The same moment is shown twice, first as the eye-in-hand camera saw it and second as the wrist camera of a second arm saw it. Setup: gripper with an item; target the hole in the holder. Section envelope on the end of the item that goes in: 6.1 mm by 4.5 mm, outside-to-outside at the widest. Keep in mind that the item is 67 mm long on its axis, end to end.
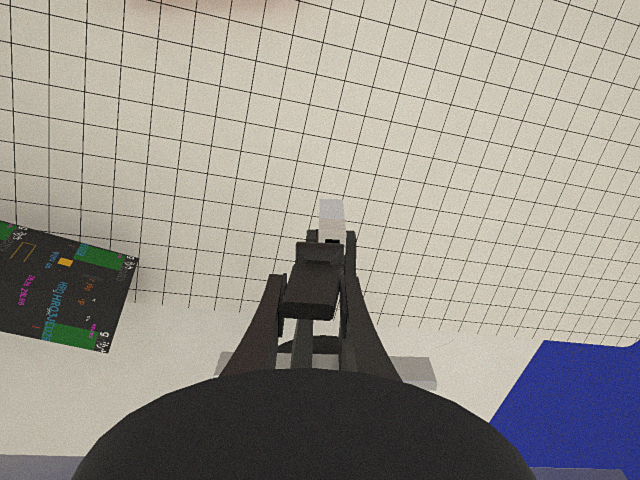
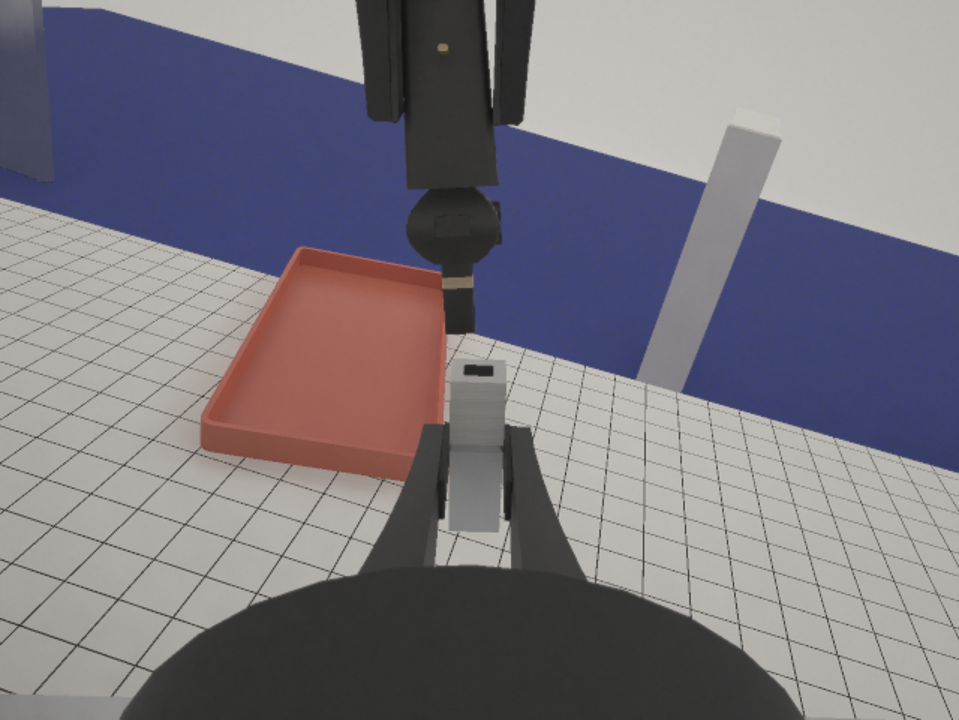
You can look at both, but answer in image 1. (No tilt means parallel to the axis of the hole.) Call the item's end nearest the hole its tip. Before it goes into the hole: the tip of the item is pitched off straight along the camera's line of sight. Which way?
Away from the lens
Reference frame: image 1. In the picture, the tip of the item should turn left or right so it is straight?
left
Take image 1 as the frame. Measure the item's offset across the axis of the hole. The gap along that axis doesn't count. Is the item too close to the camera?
Yes.
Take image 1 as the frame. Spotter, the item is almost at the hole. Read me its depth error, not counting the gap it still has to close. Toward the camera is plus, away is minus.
+1.0 mm
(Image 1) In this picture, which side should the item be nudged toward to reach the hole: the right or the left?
It should be nudged toward the right.
